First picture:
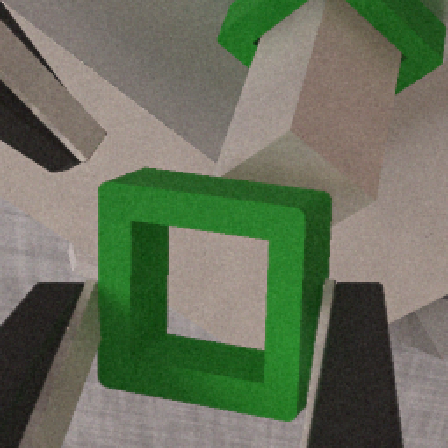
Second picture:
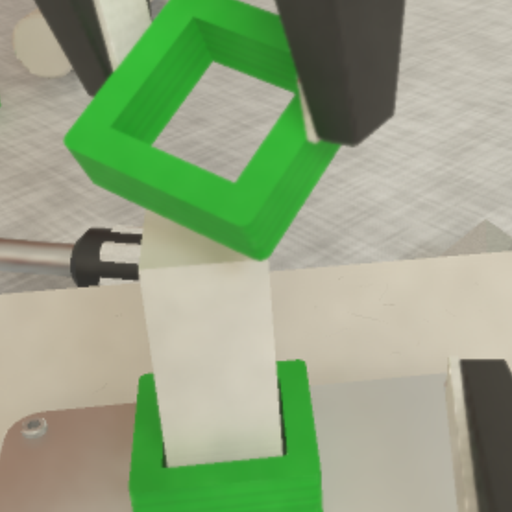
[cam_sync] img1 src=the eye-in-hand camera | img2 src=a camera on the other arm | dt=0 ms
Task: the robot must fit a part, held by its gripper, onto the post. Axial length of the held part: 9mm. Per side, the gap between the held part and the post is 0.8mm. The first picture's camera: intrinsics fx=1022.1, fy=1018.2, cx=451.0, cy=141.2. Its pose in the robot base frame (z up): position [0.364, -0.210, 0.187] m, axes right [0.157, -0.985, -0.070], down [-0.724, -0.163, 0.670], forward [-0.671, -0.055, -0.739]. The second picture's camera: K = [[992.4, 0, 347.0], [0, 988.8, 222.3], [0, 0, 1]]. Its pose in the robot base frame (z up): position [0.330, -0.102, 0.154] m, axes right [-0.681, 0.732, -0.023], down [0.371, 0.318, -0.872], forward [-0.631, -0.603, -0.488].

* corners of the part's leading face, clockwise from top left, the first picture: (138, 165), (333, 191), (324, 392), (136, 359)
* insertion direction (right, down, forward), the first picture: [0.07, -0.67, 0.74]
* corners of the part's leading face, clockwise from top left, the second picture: (204, 26), (376, 92), (265, 266), (88, 182)
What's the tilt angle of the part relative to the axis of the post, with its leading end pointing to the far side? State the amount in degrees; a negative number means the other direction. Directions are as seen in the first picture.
+27
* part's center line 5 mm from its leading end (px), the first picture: (213, 290)
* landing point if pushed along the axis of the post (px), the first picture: (255, 197)
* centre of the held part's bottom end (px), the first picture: (231, 278)
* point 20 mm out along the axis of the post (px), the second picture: (188, 95)
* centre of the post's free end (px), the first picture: (292, 192)
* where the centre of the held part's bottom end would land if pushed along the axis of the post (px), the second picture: (241, 239)
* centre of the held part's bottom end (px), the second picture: (232, 137)
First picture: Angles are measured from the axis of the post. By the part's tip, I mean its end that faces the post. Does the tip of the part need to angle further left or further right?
Further left
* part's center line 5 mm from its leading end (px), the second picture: (222, 115)
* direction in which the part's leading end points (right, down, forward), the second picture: [0.15, 0.47, 0.87]
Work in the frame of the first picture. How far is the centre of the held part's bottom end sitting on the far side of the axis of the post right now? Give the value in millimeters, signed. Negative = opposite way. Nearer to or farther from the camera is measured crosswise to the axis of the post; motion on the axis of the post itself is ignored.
+2.9
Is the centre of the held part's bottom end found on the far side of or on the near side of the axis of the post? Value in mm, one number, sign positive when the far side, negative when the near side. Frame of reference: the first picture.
+2.9
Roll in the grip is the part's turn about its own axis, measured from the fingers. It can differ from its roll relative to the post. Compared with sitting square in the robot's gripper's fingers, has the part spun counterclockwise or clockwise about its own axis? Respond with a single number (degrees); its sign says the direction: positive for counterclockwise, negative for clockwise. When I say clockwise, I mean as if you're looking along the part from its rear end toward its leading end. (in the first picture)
-4
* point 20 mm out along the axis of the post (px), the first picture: (263, 304)
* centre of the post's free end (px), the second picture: (203, 232)
